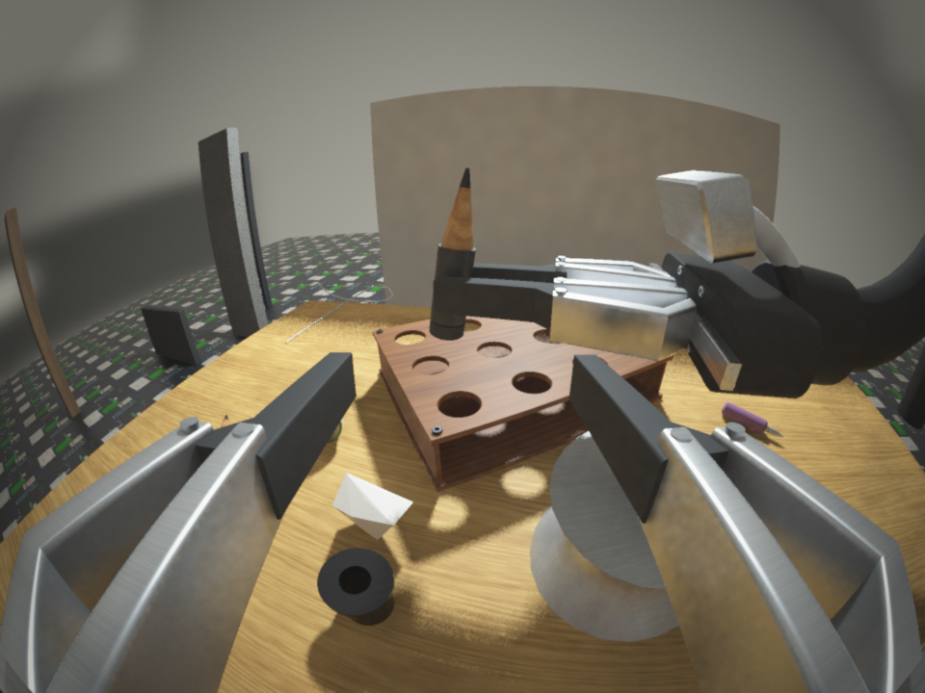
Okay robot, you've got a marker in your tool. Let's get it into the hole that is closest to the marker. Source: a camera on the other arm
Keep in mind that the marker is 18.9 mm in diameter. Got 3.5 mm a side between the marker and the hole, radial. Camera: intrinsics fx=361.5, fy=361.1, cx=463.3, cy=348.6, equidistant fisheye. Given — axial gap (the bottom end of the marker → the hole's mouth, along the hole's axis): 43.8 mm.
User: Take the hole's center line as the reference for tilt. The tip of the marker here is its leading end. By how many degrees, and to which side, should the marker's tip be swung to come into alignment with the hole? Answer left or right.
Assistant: 9 degrees, right

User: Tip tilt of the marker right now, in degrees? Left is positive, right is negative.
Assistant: +9°

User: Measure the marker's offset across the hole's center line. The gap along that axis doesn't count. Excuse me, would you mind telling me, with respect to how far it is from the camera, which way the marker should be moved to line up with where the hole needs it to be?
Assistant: Nearer the camera

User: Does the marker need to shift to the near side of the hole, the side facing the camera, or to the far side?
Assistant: near
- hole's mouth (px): (459, 403)
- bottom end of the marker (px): (446, 333)
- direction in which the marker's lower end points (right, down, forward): [-0.13, 0.89, 0.44]
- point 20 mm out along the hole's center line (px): (458, 375)
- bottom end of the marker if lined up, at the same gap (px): (456, 336)
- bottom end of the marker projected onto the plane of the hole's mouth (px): (450, 399)
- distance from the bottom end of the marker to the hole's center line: 6.9 mm
